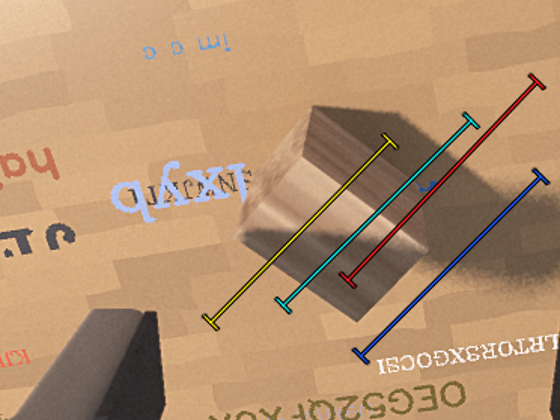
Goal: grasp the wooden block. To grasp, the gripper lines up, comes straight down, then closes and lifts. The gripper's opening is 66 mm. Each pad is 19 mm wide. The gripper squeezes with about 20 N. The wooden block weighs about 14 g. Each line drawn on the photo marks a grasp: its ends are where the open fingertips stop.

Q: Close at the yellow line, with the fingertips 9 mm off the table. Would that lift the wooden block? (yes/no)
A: yes
